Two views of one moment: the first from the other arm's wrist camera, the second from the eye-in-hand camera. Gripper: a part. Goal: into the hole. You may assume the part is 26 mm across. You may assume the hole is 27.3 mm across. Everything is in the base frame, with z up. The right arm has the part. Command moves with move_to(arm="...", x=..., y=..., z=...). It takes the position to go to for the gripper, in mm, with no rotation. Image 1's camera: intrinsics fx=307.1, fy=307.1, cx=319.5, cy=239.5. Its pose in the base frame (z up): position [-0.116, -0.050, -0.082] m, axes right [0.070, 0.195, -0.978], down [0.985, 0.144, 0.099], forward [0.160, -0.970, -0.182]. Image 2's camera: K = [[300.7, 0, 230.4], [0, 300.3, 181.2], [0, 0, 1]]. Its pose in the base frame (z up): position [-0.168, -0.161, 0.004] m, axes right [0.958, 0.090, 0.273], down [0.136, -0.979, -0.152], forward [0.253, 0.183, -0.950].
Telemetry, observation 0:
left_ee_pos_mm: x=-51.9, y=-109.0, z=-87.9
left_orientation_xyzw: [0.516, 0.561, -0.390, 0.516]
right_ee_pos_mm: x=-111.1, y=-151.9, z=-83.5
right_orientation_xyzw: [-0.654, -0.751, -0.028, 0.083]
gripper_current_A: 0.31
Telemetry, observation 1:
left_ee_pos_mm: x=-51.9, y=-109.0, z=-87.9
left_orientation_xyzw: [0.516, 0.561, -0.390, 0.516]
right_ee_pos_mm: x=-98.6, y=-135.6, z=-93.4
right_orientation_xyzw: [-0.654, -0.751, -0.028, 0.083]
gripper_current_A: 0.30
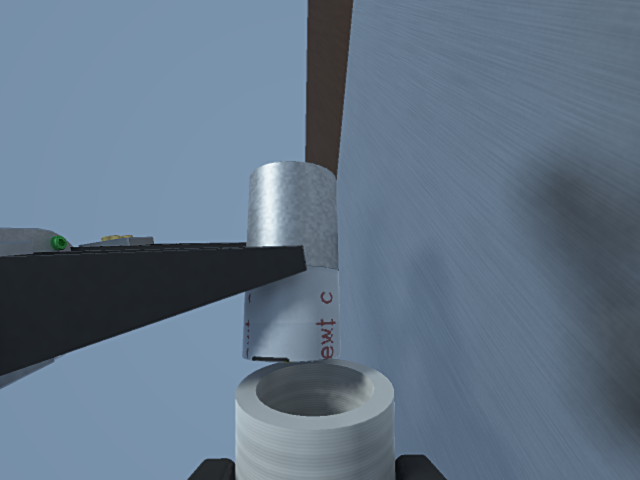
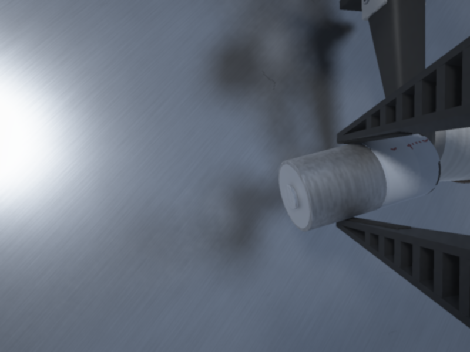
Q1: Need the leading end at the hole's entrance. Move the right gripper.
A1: move_to(arm="right", x=-96.6, y=-124.5, z=-97.4)
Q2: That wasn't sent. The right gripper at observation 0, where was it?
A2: x=-111.1, y=-151.9, z=-83.5
